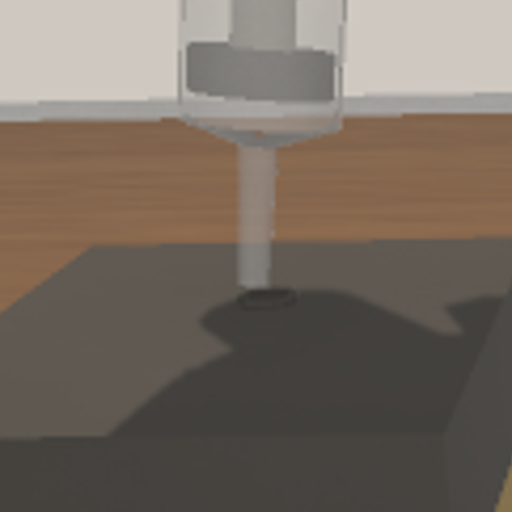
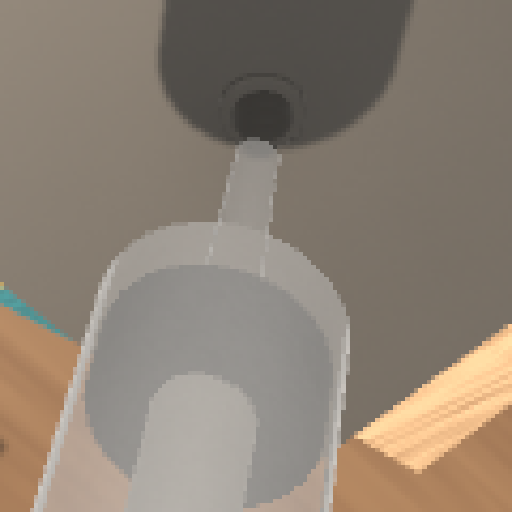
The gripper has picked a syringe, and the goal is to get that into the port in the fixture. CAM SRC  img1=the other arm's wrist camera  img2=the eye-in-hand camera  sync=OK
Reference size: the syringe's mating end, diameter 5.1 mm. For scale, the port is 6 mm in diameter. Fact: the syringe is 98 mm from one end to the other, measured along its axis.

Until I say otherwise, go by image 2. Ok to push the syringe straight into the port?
No. Tilt the syringe's tail end 9 deg to the right, pivoting on its leading end. Move the syringe 0.6 mm to the right and 4.2 mm toward the viewer. Then slide it straight in.
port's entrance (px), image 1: [267, 294]
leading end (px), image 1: [253, 284]
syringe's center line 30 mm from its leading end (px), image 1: [261, 60]
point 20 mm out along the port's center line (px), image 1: [251, 146]
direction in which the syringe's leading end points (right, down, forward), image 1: [-0.08, 0.96, 0.28]
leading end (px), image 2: [257, 156]
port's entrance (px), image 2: [262, 116]
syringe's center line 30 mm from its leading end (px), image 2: [206, 401]
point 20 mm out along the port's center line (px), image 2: [268, 270]
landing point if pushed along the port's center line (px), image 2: [257, 153]
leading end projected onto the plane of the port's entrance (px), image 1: [253, 288]

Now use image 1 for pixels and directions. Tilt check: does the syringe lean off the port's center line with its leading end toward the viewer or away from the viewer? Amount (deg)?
toward, 4 deg

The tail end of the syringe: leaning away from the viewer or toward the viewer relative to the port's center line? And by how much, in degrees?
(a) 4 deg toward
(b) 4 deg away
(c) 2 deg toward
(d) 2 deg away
b
